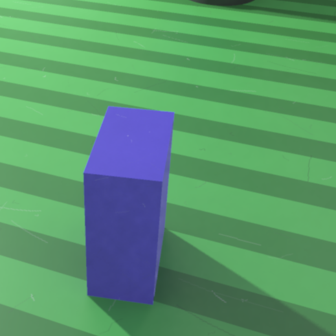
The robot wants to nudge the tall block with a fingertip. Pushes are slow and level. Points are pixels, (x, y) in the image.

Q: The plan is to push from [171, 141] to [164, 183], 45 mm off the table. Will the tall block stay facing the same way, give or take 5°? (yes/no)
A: no
